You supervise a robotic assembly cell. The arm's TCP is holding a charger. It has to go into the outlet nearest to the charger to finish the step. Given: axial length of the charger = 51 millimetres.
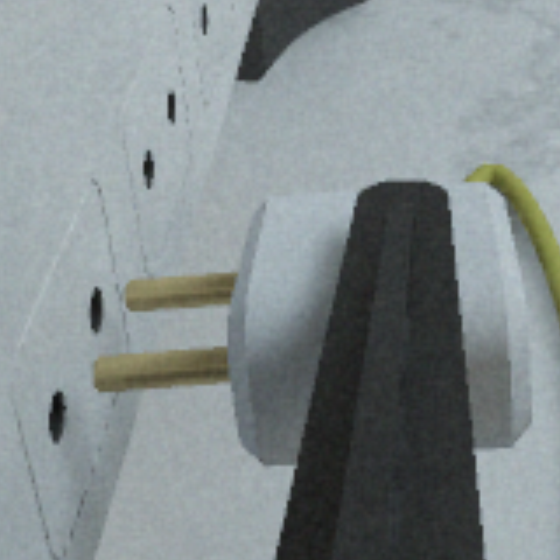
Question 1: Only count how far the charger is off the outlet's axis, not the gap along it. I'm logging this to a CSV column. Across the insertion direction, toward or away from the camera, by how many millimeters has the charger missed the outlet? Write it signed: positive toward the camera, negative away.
-4
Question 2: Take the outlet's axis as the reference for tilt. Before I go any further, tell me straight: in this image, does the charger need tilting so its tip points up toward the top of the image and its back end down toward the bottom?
Yes
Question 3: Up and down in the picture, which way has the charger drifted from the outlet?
Up
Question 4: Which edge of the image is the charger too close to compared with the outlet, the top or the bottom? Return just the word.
top
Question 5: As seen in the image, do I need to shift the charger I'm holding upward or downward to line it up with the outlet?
downward
